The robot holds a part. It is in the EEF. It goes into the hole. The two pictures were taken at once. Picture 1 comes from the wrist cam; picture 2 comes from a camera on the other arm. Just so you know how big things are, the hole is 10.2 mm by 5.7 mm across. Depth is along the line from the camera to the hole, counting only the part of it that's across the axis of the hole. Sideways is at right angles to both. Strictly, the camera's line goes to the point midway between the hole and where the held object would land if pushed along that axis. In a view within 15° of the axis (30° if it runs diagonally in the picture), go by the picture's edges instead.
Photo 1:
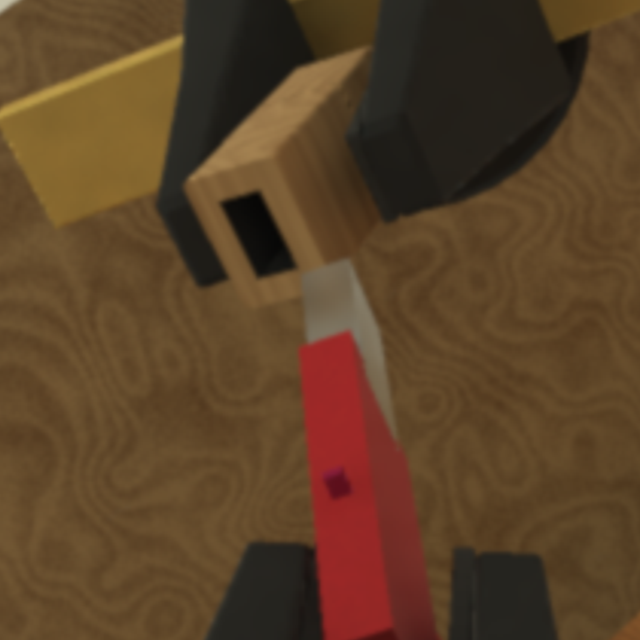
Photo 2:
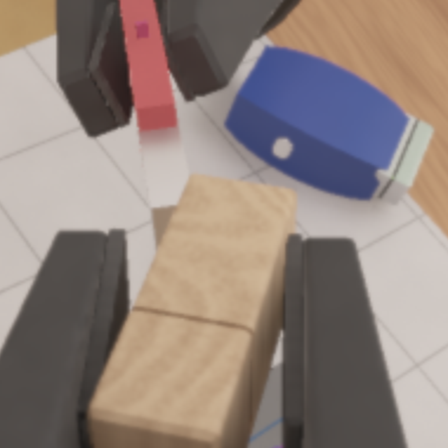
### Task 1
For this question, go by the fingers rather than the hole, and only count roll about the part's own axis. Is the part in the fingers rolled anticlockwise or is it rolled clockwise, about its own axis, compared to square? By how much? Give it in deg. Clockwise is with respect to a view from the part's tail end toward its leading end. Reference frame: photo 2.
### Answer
19° anticlockwise
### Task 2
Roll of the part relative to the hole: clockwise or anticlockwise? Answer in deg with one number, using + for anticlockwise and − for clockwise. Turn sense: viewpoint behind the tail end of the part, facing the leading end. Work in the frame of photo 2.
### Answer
-6
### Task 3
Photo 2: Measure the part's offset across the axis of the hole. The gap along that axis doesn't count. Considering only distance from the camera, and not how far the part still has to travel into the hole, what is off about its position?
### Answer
It is too far from the camera
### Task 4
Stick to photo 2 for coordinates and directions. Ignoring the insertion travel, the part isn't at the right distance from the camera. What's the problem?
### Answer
It's too far from the camera.
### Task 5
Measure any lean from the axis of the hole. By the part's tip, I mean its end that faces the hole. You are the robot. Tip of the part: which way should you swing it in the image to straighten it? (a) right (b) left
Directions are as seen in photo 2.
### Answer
b
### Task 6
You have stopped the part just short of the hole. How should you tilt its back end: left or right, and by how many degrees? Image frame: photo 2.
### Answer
Right, 18°
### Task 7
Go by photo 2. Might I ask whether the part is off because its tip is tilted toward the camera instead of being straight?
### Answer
Yes
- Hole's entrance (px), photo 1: [258, 235]
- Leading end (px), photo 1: [340, 300]
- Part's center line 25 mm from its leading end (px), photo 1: [358, 436]
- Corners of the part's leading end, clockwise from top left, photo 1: [302, 273], [347, 257], [376, 326], [333, 342]
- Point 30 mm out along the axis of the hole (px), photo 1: [140, 376]
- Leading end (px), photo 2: [176, 238]
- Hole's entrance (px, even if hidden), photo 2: [241, 238]
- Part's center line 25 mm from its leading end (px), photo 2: [159, 142]
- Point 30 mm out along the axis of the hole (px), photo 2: [295, 87]
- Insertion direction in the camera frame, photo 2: [-0.22, 0.57, -0.79]
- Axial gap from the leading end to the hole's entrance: 6.0 mm
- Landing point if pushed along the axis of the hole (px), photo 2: [162, 272]
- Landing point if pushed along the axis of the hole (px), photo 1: [358, 274]
